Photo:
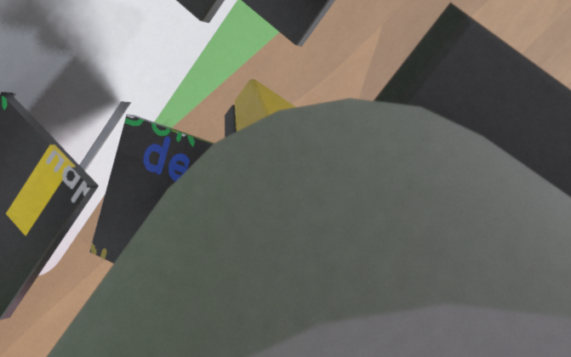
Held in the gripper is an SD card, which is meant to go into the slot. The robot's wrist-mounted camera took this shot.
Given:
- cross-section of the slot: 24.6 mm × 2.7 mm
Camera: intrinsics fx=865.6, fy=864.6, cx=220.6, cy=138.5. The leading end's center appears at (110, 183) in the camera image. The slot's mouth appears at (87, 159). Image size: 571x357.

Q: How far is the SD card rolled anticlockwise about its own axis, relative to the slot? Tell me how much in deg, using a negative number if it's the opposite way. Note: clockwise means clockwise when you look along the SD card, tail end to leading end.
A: -1
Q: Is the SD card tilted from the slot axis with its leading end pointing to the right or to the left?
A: left
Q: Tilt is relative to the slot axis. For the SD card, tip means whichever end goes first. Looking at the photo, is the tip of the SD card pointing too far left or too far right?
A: It's pointing too far left.
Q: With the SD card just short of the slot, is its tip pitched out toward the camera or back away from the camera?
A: Back away from the camera
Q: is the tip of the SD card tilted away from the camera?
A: yes
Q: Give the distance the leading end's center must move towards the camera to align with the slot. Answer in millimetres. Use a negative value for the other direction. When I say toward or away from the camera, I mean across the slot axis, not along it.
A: 0.0
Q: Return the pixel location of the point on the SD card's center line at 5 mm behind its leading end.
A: (133, 192)
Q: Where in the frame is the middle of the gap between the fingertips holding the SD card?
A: (221, 221)
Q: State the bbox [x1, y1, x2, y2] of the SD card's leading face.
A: [88, 113, 133, 251]
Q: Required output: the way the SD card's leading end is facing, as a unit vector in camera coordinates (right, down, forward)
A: [-0.81, -0.28, 0.51]
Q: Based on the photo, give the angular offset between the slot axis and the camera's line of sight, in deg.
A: 63°
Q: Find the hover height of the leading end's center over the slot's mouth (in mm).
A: 6.1 mm
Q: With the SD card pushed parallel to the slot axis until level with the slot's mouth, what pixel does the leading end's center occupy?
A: (88, 159)
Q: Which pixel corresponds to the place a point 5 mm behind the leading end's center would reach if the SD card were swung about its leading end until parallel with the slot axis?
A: (130, 203)
